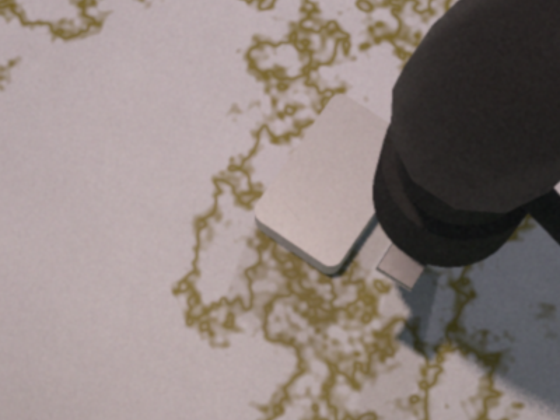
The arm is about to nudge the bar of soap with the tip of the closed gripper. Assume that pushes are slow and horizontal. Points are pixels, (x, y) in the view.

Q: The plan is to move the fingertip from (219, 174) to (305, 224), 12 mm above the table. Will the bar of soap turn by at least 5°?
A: Yes.
